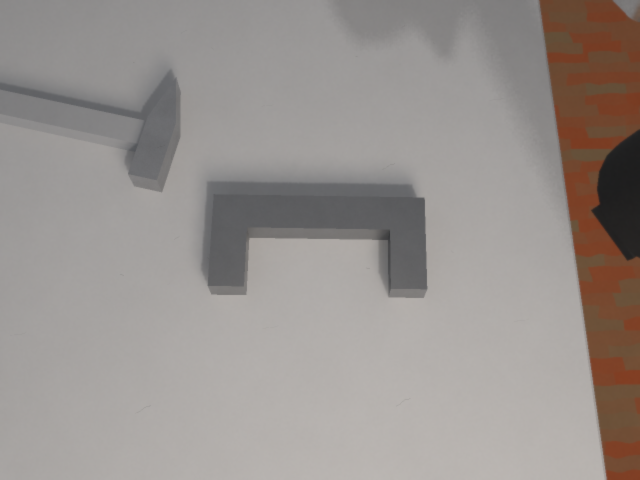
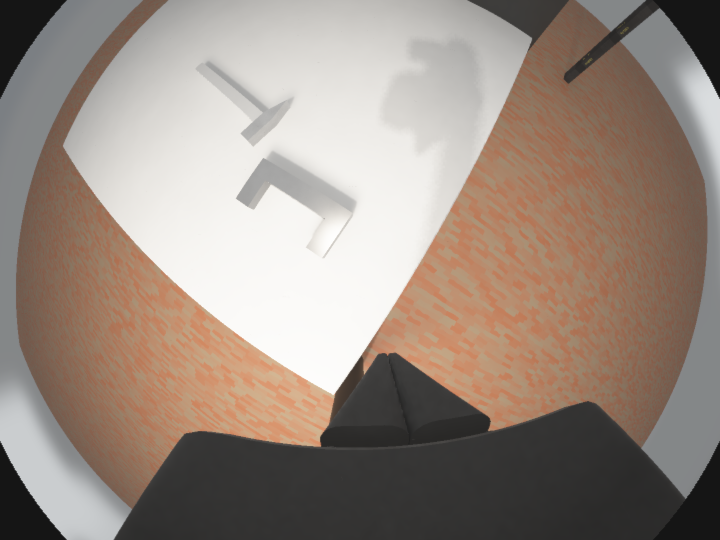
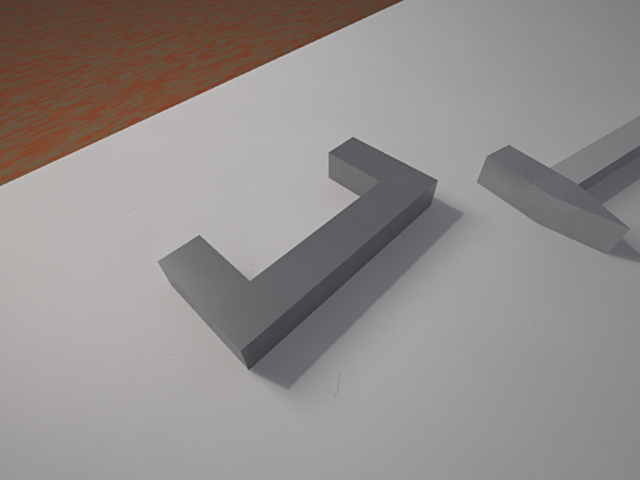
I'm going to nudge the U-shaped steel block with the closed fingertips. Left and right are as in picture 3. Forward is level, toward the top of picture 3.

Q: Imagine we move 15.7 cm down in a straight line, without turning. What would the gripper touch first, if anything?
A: Nothing
